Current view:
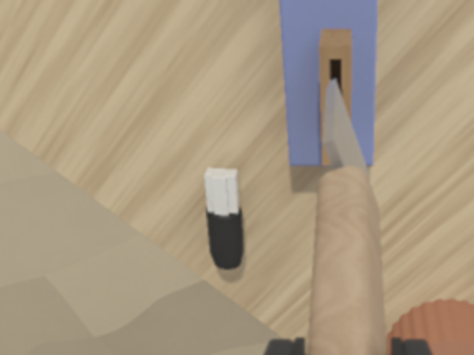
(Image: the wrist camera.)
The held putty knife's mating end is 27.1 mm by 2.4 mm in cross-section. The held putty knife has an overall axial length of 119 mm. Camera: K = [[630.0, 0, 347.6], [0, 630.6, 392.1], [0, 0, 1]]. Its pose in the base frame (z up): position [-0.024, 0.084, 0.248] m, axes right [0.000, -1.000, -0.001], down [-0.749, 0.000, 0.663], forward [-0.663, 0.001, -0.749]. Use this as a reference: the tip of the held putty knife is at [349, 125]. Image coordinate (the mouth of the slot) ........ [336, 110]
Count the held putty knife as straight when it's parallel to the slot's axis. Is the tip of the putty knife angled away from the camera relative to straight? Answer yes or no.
no

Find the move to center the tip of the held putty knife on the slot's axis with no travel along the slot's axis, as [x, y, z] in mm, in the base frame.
[-5.9, 4.0, 0.0]

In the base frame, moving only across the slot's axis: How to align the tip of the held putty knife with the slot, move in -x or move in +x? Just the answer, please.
-x

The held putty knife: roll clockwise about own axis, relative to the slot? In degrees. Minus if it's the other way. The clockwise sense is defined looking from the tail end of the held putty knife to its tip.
-19

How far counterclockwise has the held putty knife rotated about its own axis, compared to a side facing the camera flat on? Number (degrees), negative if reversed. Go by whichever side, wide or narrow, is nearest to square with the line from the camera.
+19

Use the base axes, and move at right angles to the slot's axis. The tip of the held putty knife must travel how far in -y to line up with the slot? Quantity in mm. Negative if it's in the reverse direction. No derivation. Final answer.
-4.0

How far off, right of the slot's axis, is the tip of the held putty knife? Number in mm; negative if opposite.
+3.8

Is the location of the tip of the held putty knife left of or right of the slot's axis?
Right

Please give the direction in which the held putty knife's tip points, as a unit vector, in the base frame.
[0.13, 0.00, -0.99]

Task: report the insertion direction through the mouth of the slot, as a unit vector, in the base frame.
[0.00, 0.00, -1.00]

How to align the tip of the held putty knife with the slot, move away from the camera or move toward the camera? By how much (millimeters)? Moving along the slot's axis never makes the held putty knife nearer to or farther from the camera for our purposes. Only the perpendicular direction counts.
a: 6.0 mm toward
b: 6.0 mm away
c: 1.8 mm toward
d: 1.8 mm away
b

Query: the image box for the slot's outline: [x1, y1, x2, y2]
[329, 58, 342, 156]

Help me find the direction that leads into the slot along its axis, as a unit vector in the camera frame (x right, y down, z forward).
[0.00, -0.66, 0.75]

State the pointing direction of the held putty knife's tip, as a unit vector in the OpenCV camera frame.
[0.00, -0.75, 0.66]

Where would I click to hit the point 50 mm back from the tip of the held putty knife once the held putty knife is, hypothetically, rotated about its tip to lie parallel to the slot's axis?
[349, 210]

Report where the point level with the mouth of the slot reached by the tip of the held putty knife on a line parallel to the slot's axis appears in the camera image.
[349, 89]
